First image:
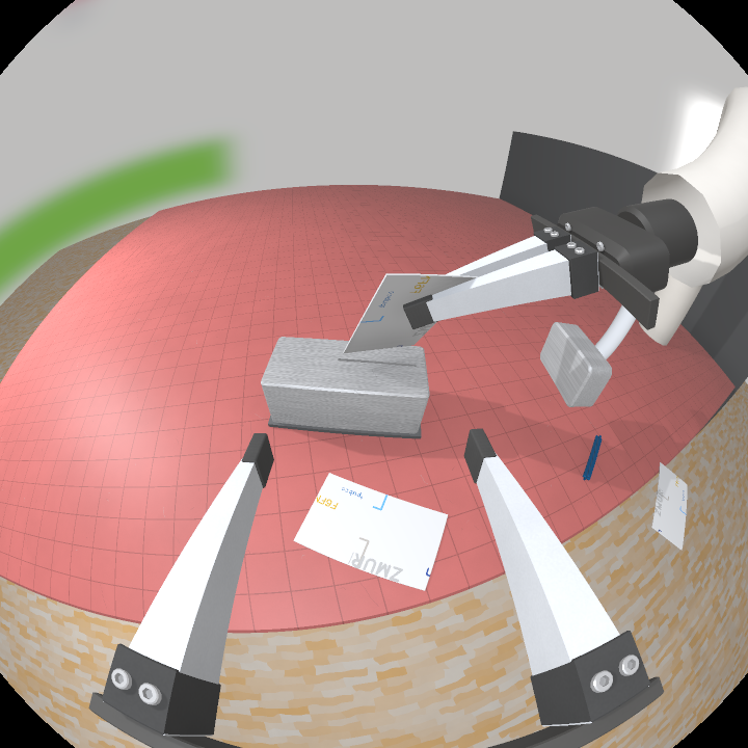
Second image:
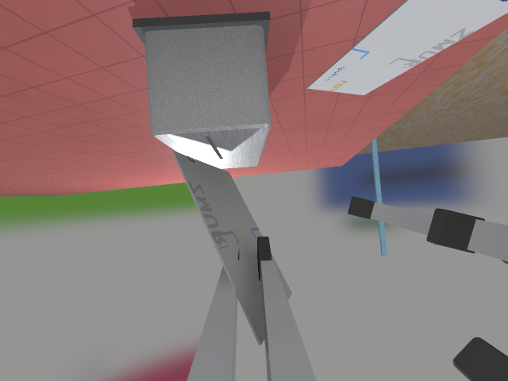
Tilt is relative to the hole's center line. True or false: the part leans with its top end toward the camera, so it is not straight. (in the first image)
True
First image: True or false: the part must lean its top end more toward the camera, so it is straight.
False
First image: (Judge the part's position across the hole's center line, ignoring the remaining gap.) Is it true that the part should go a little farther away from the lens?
No
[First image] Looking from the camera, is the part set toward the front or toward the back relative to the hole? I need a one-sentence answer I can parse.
It is set toward the back.
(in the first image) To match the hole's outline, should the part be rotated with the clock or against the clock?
with
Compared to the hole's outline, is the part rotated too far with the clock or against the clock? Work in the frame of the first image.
against
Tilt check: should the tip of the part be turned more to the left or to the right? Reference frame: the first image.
right
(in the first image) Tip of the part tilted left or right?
Left
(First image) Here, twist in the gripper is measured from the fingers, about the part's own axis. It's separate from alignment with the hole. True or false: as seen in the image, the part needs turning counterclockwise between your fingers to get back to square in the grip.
False
